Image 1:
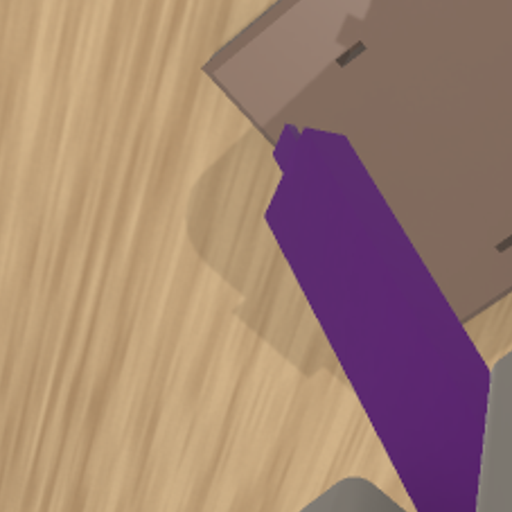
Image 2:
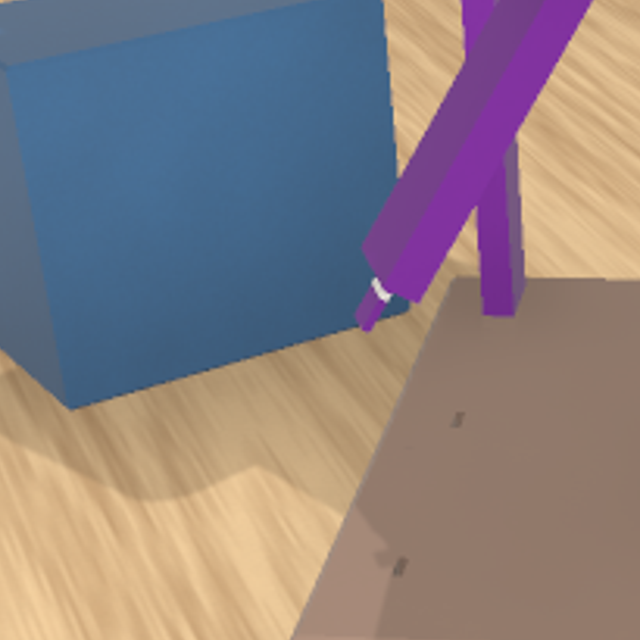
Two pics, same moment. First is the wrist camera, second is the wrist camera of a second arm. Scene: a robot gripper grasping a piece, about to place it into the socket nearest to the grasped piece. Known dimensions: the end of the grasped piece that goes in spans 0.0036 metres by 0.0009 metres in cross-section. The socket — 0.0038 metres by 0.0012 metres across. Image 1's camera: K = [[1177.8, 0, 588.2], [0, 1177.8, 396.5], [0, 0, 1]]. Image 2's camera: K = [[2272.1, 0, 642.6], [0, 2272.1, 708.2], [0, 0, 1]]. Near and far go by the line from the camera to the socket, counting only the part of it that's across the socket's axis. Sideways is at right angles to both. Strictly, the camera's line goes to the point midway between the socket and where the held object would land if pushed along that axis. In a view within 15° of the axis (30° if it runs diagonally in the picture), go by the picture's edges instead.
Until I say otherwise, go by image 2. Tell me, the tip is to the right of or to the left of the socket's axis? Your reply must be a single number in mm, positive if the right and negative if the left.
-1.5
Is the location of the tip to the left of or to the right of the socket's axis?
Left
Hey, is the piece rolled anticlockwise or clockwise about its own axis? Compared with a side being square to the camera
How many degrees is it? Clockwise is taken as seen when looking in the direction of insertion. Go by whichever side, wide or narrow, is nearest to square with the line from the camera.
Can't tell exactly from this view: probably between 4 degrees anticlockwise and 45 degrees anticlockwise. A closer look or another angle would help.
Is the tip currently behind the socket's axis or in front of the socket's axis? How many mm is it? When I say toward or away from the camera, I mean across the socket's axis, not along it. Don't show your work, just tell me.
In front, 0.5 mm
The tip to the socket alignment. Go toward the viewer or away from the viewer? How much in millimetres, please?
Away, 0.5 mm
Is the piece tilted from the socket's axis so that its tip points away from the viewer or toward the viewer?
Toward
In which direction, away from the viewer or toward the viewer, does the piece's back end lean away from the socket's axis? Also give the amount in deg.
Away, 4 degrees
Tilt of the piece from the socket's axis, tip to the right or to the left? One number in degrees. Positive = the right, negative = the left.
-34
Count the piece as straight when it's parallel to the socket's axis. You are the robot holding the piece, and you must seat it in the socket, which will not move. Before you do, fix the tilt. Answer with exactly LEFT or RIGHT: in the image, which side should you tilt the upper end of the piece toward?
LEFT
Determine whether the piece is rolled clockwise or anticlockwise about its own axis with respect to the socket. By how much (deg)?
Anticlockwise, 25 degrees
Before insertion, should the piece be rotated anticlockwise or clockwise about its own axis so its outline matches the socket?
Clockwise
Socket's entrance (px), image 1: x=351, y=54
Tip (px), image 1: x=283, y=139
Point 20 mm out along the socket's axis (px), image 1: x=316, y=114
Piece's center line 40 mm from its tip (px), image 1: x=459, y=451
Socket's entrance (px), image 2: x=400, y=566
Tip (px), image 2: x=361, y=324
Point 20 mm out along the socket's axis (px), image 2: x=383, y=396
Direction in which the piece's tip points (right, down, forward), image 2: [-0.52, 0.78, 0.35]
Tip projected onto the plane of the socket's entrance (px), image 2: x=386, y=570
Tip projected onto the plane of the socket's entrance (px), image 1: x=337, y=49
